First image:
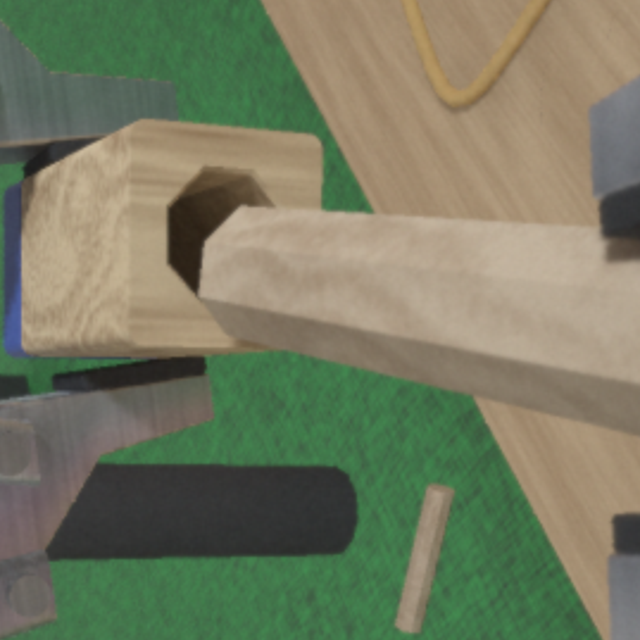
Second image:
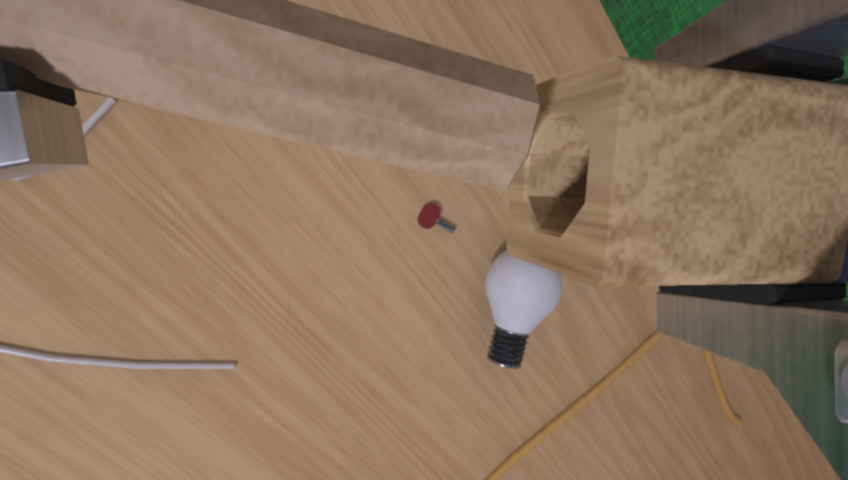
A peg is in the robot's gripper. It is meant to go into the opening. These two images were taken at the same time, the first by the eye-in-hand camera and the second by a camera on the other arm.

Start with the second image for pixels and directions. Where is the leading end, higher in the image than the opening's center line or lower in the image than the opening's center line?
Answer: higher
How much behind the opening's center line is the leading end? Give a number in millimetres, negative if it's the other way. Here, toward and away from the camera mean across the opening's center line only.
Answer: 0.0
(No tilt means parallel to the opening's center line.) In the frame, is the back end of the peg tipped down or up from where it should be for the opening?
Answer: up
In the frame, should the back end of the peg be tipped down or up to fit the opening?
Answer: down
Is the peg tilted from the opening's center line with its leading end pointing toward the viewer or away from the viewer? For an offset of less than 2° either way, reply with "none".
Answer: toward
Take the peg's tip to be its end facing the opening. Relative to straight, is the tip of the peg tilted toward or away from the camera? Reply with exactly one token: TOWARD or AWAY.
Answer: TOWARD
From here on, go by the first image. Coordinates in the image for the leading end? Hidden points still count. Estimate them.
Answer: (253, 272)
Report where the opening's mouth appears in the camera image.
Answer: (228, 237)
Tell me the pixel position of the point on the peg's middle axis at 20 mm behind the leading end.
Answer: (410, 296)
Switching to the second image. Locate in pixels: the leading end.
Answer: (512, 135)
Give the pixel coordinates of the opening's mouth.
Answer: (552, 174)
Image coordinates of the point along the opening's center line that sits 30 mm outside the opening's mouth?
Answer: (247, 158)
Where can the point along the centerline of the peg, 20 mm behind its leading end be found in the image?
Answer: (311, 81)
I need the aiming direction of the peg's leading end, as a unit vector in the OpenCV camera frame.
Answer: [0.95, 0.20, 0.22]
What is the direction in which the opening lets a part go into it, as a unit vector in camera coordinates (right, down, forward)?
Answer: [0.97, 0.01, 0.26]
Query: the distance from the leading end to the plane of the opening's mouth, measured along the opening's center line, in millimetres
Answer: 4.9 mm
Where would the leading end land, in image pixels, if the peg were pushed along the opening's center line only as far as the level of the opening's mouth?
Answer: (556, 138)
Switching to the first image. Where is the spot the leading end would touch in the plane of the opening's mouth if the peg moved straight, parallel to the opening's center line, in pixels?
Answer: (225, 277)
